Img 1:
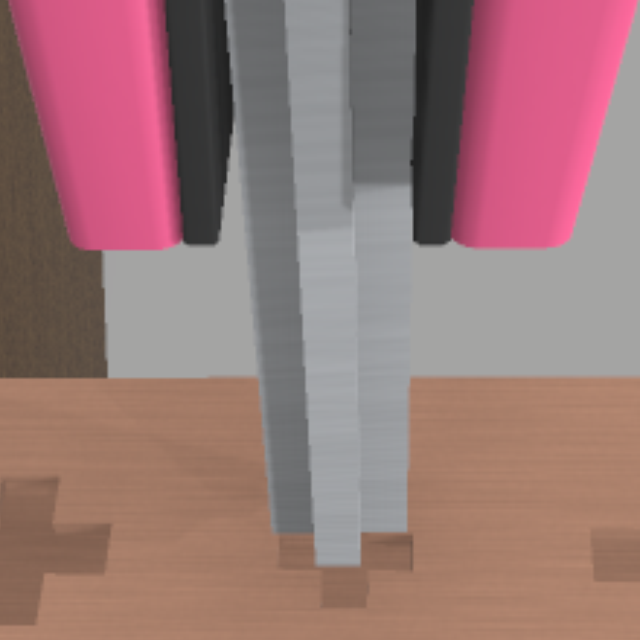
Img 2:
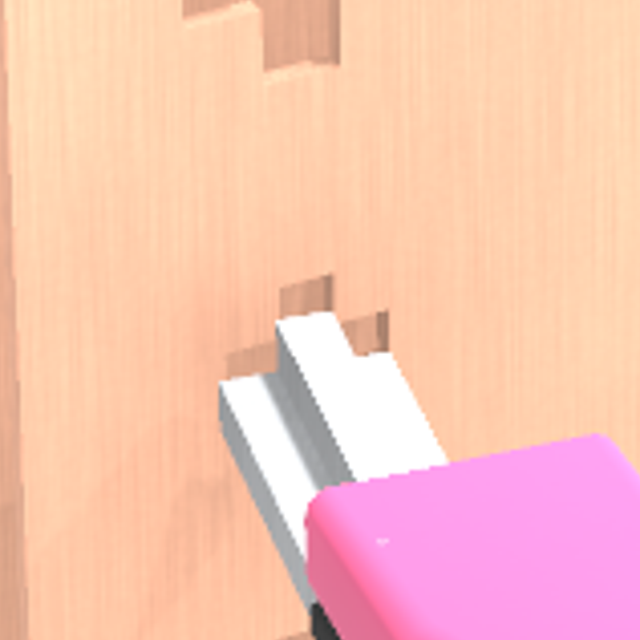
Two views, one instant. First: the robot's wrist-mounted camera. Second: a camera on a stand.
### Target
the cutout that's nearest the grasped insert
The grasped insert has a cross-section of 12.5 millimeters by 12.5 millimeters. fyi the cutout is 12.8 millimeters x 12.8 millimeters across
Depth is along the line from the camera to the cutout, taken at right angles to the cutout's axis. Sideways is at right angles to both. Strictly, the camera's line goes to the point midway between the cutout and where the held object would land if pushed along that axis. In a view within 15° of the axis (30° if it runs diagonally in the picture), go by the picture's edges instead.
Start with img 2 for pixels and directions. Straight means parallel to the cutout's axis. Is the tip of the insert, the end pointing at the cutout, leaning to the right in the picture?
Yes
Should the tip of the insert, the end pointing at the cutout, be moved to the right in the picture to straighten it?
No
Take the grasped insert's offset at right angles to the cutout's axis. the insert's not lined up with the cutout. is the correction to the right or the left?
to the right
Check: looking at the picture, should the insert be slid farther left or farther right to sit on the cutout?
Farther right
